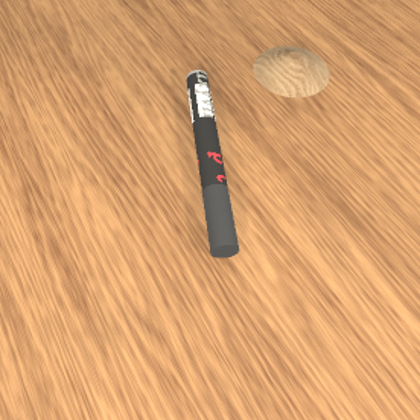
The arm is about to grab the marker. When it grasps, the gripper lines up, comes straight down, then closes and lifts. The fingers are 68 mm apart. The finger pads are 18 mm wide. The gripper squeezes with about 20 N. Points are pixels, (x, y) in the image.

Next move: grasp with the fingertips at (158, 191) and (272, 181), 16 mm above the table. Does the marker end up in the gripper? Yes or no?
No
